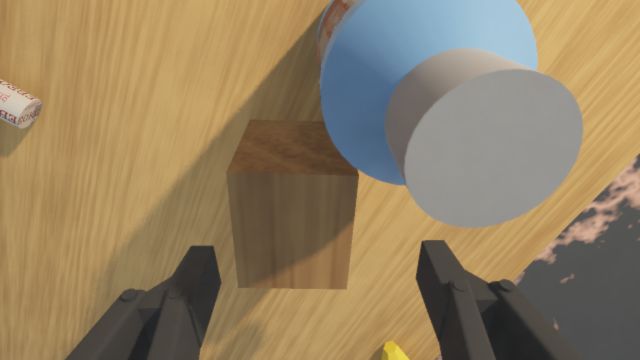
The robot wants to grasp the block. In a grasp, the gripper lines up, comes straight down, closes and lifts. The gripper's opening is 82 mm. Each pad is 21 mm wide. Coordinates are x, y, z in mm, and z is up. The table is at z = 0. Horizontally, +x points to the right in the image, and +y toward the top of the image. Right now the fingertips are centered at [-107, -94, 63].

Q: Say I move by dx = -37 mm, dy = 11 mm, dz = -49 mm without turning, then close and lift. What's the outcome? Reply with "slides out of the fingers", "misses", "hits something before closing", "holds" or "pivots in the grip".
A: hits something before closing
